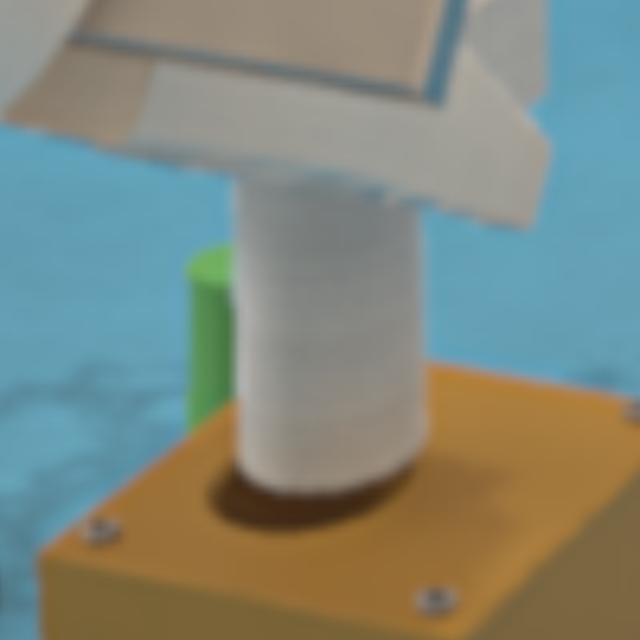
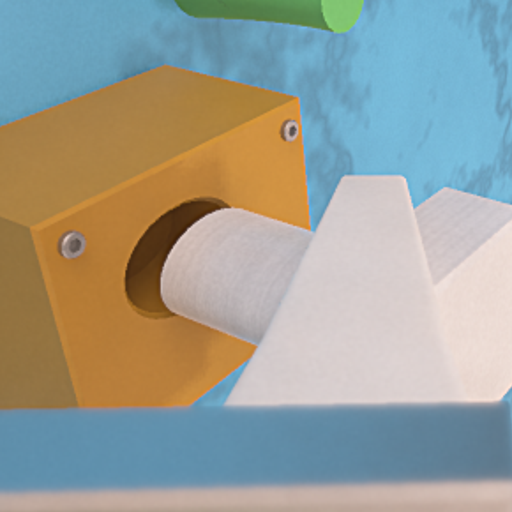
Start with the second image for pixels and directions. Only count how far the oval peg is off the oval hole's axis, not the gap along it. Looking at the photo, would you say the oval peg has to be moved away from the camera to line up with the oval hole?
No
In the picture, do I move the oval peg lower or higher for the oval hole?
Move it lower in the picture.
